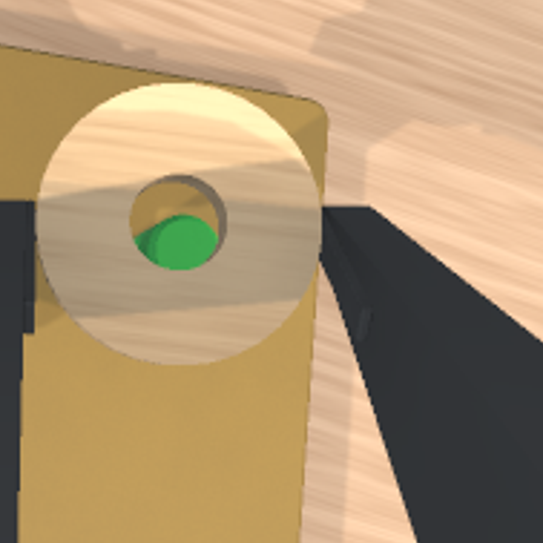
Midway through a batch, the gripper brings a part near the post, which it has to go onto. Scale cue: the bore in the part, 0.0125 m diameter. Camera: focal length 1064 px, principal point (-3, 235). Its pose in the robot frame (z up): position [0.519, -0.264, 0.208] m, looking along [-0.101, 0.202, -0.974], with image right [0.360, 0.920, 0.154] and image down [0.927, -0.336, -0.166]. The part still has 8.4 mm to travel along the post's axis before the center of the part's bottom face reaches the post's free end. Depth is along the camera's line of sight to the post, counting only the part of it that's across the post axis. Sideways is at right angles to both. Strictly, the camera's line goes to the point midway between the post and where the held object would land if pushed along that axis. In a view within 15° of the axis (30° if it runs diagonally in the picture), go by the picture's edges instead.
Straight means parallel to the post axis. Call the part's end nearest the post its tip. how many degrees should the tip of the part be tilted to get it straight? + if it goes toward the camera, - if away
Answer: +11°
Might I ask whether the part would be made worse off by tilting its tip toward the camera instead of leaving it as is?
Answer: No
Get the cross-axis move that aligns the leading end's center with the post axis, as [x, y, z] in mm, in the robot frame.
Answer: [3.4, 3.9, 0.0]
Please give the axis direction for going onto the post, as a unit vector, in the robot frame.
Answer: [0.00, 0.00, -1.00]
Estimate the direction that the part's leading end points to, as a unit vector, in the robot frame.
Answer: [0.02, 0.19, -0.98]
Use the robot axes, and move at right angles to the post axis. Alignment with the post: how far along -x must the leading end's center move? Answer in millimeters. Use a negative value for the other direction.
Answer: -3.4
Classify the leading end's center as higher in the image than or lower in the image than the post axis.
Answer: Higher
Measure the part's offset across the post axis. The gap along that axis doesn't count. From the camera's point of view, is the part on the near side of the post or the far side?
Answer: The near side.
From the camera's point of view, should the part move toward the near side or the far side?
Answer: Toward the far side.
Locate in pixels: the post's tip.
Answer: (186, 250)
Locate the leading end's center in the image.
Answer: (172, 228)
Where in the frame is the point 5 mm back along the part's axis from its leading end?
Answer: (177, 223)
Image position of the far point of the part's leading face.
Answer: (292, 166)
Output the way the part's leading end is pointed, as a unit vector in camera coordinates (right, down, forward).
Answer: [0.03, 0.12, 0.99]
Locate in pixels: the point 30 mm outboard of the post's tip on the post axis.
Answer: (272, 211)
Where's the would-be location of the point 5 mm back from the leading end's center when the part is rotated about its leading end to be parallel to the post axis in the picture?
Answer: (184, 221)
